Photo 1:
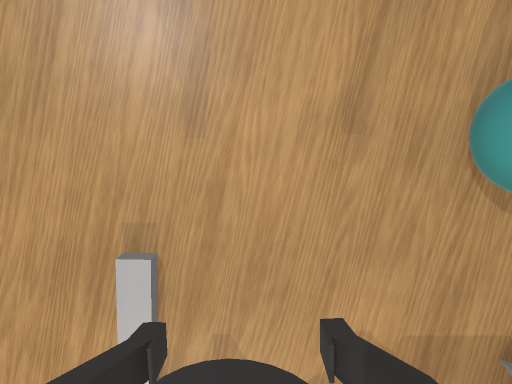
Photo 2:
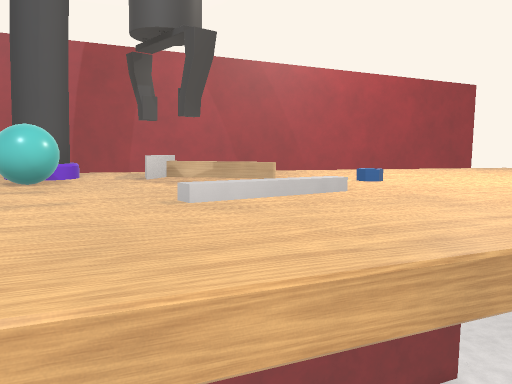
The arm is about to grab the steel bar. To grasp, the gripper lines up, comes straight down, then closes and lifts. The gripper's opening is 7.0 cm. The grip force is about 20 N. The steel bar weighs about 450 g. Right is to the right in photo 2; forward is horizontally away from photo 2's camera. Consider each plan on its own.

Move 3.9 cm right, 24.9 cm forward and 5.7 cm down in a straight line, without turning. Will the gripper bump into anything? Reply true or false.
true

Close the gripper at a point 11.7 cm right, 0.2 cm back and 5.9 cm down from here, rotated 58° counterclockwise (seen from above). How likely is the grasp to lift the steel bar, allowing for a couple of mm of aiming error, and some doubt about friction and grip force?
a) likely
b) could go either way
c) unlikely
c

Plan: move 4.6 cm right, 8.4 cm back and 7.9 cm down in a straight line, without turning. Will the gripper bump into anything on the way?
Yes
